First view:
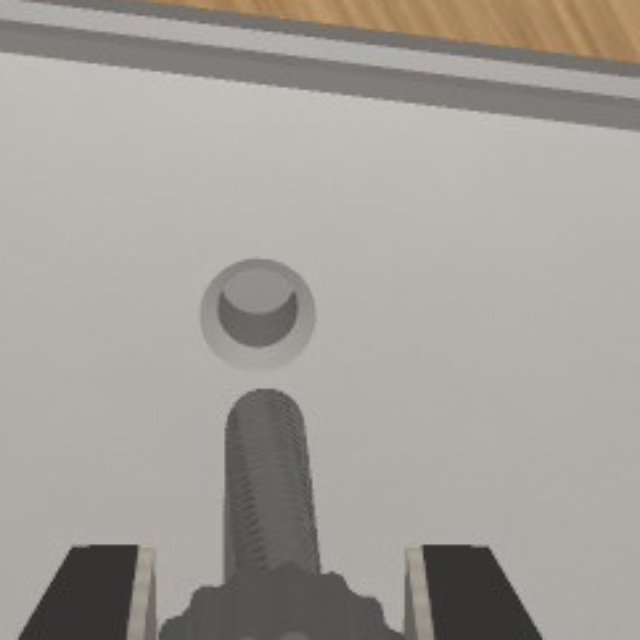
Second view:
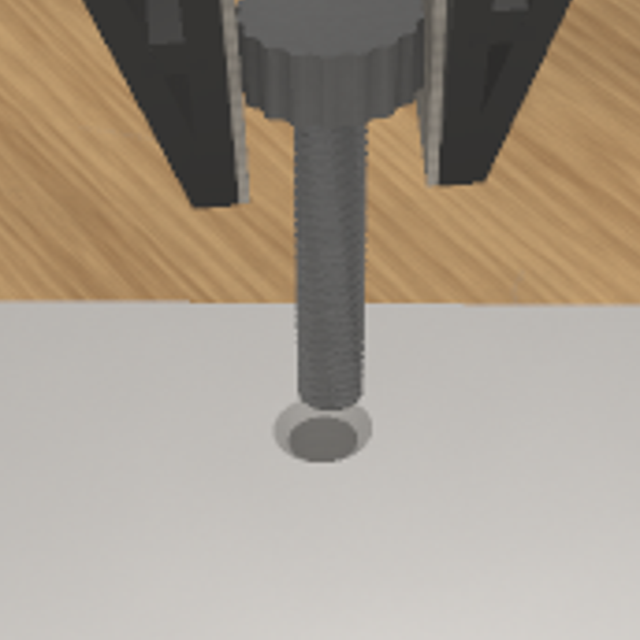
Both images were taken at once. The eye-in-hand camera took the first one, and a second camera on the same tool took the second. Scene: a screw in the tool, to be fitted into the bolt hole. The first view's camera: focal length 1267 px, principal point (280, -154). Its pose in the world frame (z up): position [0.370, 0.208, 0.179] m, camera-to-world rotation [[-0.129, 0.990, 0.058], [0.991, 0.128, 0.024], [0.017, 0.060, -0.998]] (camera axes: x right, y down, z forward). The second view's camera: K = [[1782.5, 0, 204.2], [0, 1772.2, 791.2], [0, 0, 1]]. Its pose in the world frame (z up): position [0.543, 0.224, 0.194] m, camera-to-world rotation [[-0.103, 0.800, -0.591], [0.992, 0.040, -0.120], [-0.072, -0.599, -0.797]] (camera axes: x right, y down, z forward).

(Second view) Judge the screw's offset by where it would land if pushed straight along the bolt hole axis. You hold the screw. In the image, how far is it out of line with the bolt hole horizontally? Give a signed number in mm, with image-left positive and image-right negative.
-0.8 mm
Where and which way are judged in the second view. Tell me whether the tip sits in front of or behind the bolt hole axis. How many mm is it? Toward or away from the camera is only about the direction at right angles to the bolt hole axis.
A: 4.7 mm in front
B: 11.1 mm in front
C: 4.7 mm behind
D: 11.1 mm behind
A
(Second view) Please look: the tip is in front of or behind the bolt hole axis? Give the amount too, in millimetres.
4.7 mm in front
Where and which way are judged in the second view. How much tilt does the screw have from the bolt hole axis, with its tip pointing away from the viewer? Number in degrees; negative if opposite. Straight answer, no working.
-3
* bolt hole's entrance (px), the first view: (257, 315)
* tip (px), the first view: (265, 425)
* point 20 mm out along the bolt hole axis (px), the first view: (257, 446)
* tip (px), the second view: (330, 392)
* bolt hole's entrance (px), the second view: (322, 428)
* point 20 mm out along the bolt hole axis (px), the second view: (318, 253)
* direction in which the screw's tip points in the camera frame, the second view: [0.05, 0.63, 0.77]
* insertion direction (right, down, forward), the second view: [0.07, 0.60, 0.80]
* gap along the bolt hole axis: 8.5 mm
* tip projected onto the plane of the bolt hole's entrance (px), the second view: (331, 462)
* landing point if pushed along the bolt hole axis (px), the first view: (264, 371)
